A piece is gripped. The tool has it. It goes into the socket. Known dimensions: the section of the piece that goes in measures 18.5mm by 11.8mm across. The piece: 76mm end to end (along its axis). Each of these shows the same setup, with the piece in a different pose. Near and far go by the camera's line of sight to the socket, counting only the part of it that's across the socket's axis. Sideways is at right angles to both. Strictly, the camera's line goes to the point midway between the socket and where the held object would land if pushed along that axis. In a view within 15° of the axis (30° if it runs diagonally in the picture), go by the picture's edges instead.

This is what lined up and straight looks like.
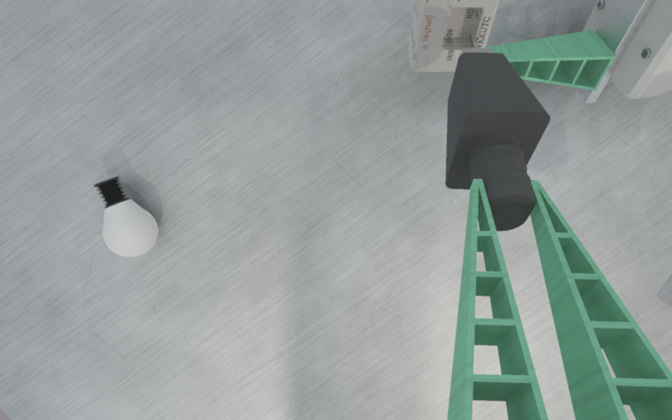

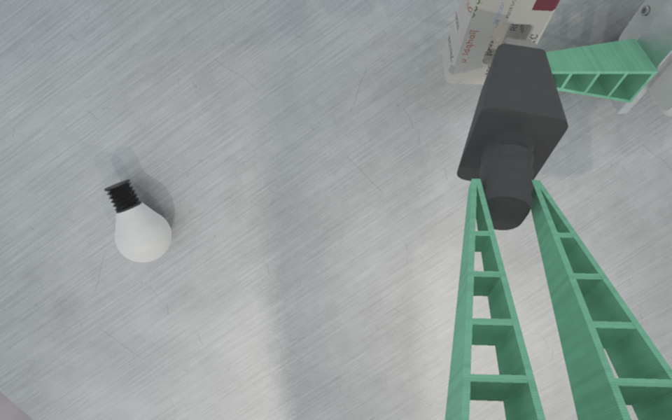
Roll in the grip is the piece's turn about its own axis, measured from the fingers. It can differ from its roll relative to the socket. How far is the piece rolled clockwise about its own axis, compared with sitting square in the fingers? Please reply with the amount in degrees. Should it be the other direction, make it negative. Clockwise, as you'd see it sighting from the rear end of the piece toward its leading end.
0

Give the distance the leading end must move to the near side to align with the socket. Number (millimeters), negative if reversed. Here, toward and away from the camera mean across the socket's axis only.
-2.5

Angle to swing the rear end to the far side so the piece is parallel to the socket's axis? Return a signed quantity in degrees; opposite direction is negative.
+7

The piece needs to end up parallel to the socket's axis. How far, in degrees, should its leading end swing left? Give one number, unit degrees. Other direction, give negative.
+10
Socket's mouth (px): [506, 46]
